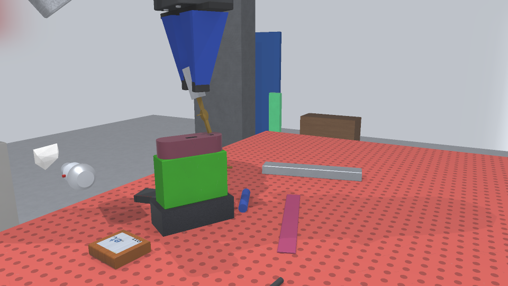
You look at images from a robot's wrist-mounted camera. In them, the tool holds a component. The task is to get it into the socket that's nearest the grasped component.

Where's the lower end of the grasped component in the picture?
(209, 132)
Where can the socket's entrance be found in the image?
(211, 134)
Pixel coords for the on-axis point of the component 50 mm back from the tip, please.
(195, 87)
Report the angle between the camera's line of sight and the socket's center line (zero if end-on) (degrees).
78°
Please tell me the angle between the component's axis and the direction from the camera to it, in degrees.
88°
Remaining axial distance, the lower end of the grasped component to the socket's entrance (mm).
2.5 mm
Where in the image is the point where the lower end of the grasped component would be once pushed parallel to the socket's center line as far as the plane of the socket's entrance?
(209, 135)
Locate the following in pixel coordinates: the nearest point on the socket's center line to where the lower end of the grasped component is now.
(211, 132)
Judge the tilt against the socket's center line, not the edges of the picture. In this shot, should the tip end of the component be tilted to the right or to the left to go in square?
It should be tilted to the left.
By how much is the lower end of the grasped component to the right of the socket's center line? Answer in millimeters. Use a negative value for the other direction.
-1.9
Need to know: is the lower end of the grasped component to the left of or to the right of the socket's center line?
Left
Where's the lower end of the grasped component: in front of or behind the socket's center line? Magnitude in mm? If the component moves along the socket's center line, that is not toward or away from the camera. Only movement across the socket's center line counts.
Hard to tell from this view: somewhere between 11.0 mm in front and 11.0 mm behind. A closer look or another angle would help.
